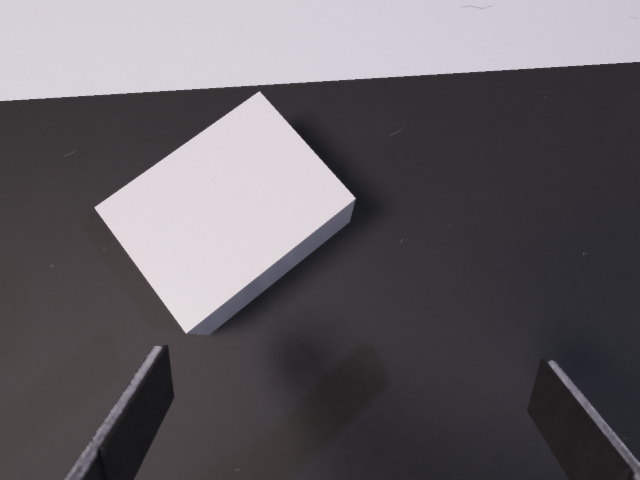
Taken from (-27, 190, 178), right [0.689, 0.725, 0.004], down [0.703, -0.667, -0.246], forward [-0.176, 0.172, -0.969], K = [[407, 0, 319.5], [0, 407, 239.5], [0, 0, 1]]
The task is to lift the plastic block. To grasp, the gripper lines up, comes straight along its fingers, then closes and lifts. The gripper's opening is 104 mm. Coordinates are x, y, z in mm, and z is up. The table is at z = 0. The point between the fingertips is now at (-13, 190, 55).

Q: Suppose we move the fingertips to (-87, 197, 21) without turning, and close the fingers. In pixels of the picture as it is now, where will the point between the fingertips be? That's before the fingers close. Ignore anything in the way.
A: (229, 219)

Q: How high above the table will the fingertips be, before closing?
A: 21 mm

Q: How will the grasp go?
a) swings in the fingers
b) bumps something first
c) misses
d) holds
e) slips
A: d

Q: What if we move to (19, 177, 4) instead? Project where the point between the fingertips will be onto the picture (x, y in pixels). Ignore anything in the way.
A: (376, 455)

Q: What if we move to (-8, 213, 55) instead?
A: (418, 335)
